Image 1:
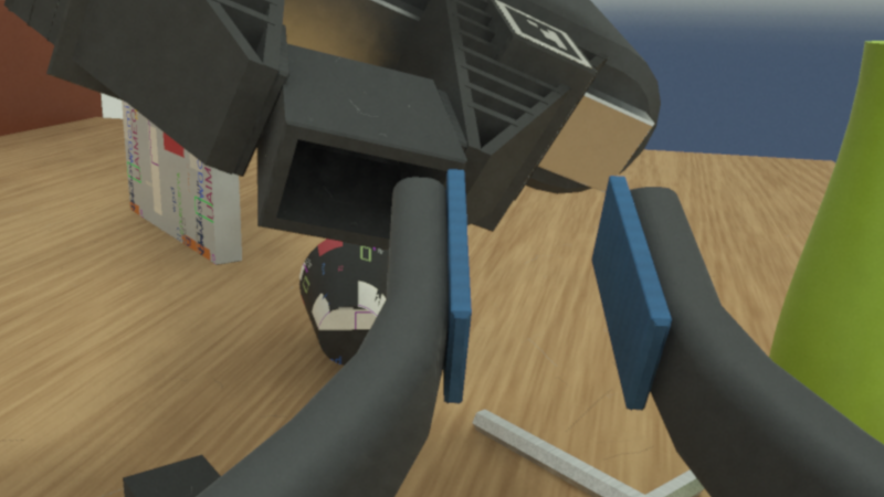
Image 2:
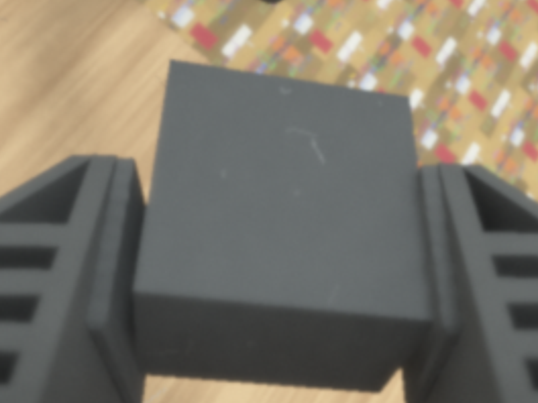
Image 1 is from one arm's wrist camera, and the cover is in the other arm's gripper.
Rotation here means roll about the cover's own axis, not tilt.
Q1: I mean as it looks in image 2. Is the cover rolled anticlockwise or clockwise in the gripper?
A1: Clockwise

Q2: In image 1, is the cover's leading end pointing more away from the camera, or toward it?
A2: Toward
